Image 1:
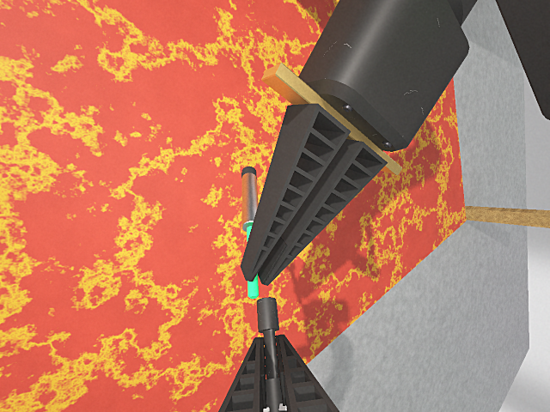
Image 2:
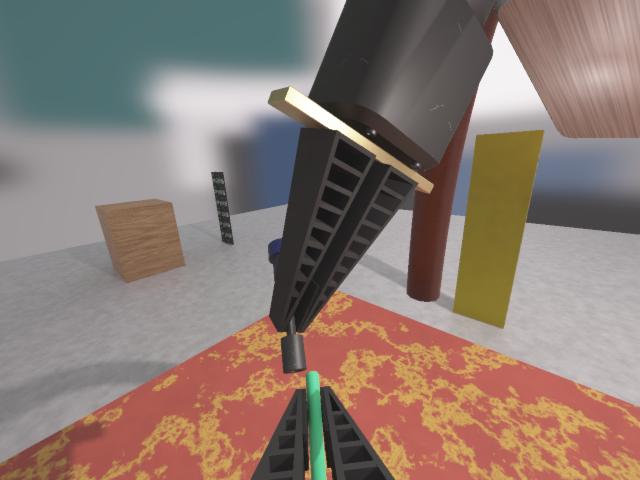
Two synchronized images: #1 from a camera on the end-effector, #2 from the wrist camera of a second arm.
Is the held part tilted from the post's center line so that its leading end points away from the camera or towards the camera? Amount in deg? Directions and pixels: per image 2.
Towards, 5 degrees
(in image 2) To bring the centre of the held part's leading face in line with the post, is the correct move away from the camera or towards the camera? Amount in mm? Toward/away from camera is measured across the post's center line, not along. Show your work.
Image 2: leading end at (295, 371), post at (311, 371)
Image 1: leading end at (266, 300), post at (253, 297)
Let g be the gap along the axis, d the offset away from image 2's camera, and s the offset to the right in image 2
s ≈ -8.8 mm
In image 2 it looks 0.9 mm out along the axis: 1.0 g - 0.02 d = 0.9
In image 1 it looks 8.1 mm across the axis (right is positive): -0.54 d - 0.84 s = 8.1
Solving: g = 0.9 mm, d = -1.3 mm
Answer: Away, 1.3 mm
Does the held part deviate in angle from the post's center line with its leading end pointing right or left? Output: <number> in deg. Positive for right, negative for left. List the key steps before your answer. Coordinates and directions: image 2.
Leading end at (295, 371)
20 mm back along its center line: (291, 332)
If it were straight, that would be at (293, 331)
The difference has a component of 2.5 px left
At about 1.77 px/mm, that's 2.5 / 1.77 = 1.4 mm
Its back end leans asin(1.4 / 20) = 4° that way, so its leading end points right
Answer: +4
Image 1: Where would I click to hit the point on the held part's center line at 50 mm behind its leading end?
(274, 403)
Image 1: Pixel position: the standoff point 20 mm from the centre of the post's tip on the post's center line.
(254, 332)
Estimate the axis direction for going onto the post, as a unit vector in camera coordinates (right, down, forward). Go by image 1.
[-0.10, -0.71, 0.70]
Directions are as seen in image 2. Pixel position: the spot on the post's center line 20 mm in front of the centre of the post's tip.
(309, 332)
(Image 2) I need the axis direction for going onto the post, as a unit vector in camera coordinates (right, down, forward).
[0.09, 0.88, -0.47]
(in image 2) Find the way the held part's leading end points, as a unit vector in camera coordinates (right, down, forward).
[0.16, 0.83, -0.53]
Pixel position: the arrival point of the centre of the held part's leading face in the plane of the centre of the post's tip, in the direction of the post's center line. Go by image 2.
(295, 373)
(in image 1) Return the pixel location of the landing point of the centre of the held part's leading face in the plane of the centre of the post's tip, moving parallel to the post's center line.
(266, 298)
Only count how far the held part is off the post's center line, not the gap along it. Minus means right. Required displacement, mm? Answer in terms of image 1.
8.0 mm
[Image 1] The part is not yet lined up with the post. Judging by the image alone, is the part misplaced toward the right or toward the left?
Toward the right
